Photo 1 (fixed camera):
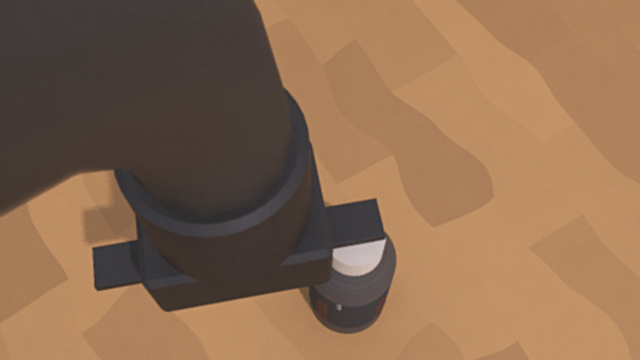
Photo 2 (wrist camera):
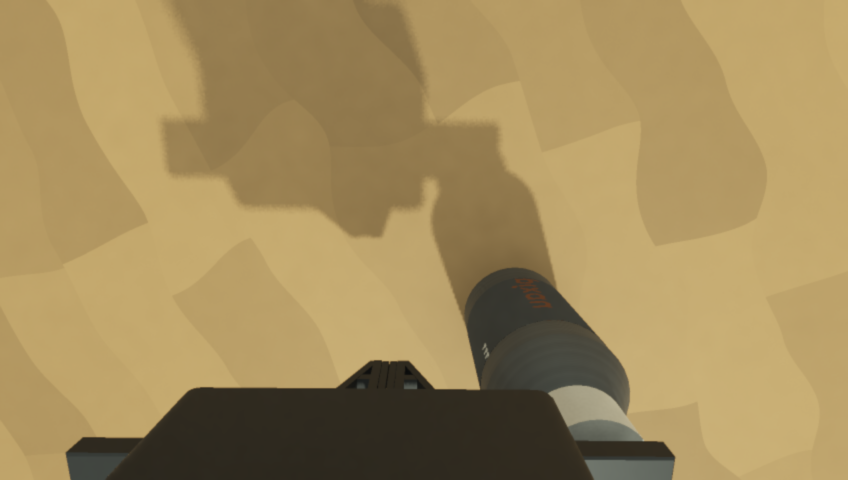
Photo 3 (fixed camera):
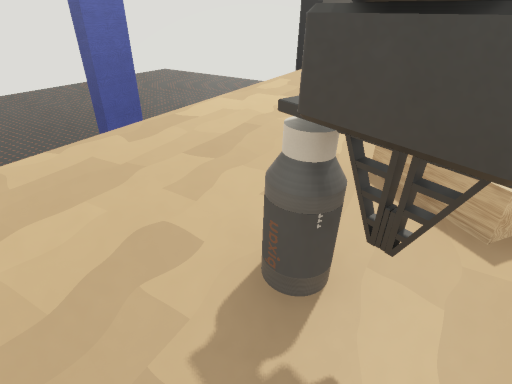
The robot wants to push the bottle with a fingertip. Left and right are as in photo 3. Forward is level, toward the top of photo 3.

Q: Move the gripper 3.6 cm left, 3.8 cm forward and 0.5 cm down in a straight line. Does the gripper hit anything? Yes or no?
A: Yes
